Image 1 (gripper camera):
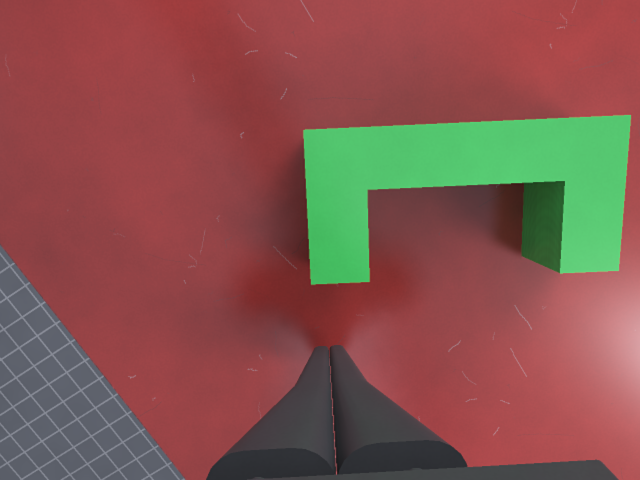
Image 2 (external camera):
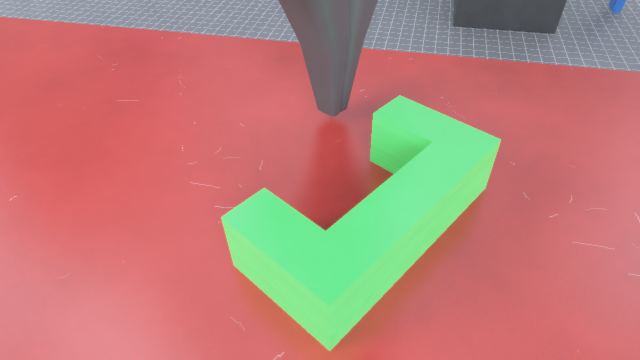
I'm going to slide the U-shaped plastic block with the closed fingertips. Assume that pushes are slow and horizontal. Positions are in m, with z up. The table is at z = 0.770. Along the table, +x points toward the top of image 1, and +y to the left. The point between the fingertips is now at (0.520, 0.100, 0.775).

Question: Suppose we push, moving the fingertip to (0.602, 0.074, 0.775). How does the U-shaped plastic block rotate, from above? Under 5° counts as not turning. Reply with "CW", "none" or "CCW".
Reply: CW

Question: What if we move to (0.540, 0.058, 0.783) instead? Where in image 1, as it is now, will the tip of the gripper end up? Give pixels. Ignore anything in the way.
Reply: (437, 320)

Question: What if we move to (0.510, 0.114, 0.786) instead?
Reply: (293, 395)
